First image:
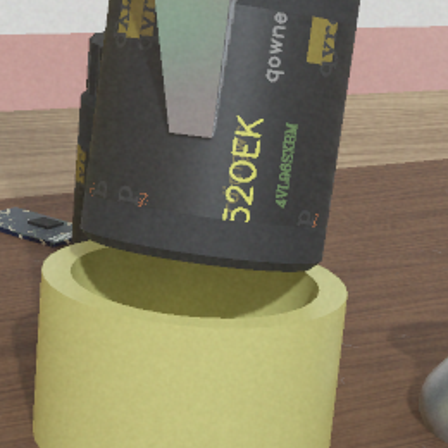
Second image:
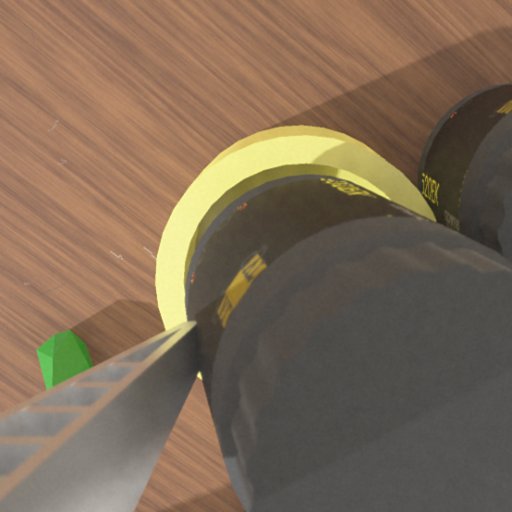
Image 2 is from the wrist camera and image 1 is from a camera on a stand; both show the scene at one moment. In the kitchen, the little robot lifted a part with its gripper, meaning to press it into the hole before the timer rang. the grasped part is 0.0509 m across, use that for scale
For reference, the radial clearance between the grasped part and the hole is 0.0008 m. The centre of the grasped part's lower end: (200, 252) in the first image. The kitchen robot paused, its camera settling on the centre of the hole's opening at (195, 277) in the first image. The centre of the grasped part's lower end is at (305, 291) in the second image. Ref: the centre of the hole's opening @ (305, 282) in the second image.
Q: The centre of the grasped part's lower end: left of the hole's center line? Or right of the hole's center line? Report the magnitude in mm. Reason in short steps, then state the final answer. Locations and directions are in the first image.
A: Leading end at (200, 252), hole at (195, 277)
Gap along the axis ≈ 5.6 mm
Pushed straight in, it lands at (197, 278)
Its miss has a component of 2.7 px right
Scale that way ≈ 4.76 px/mm
Offset = 2.7 / 4.76 = 0.6 mm
=> 0.6 mm right
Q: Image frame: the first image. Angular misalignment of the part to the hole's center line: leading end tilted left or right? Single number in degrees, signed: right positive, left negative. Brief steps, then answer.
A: Leading end at (200, 252)
30 mm back along its center line: (219, 109)
If it were straight, that would be at (212, 111)
The difference has a component of 7.3 px right
At about 4.88 px/mm, that's 7.3 / 4.88 = 1.5 mm
Its tail end leans asin(1.5 / 30) = 3° that way, so its leading end points left
=> -3
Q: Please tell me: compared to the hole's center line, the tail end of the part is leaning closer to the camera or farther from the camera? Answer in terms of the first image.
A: farther
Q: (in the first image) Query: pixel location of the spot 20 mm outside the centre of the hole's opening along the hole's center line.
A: (203, 185)
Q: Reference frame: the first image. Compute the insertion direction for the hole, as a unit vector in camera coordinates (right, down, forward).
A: [-0.09, 0.94, 0.32]
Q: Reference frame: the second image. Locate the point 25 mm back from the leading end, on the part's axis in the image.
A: (336, 328)
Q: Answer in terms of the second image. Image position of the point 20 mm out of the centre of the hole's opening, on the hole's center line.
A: (308, 308)
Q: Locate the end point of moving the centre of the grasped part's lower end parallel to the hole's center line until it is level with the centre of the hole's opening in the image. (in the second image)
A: (305, 284)
